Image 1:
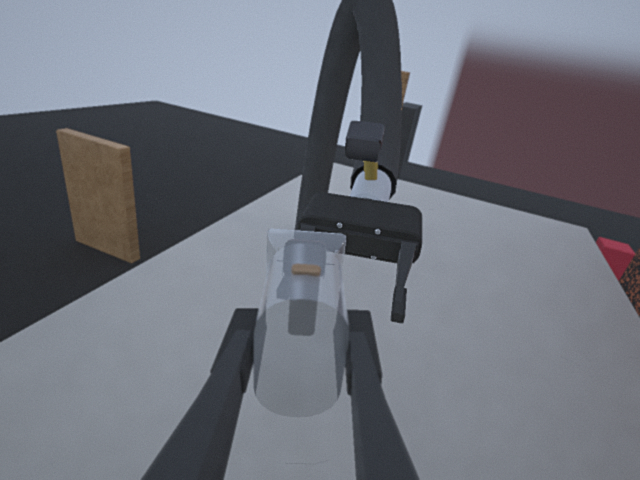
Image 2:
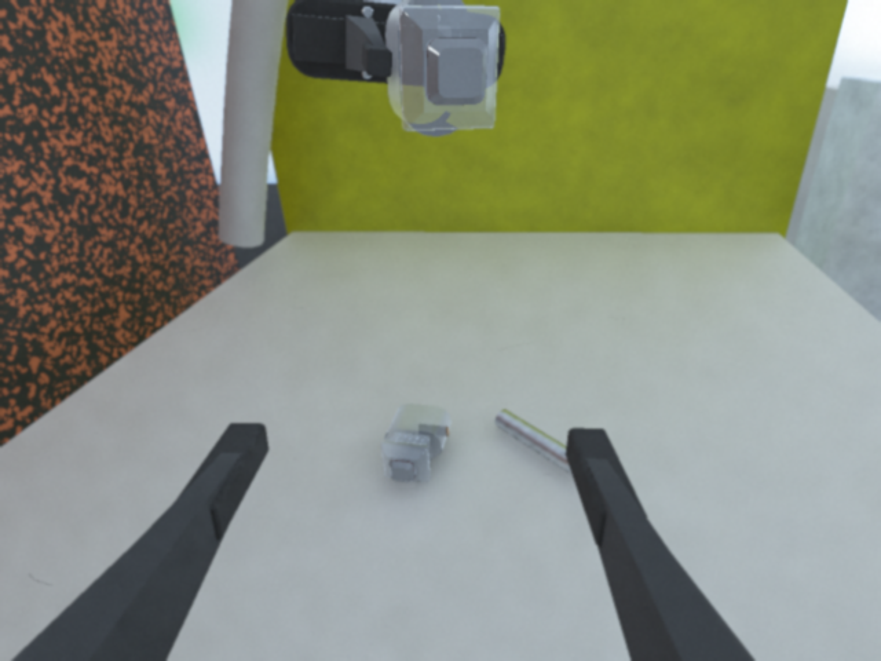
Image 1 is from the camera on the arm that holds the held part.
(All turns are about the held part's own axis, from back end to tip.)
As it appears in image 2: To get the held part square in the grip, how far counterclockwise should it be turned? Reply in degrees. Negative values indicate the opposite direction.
-5
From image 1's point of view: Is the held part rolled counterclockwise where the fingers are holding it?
No
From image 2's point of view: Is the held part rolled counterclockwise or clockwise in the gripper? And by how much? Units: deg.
5° counterclockwise
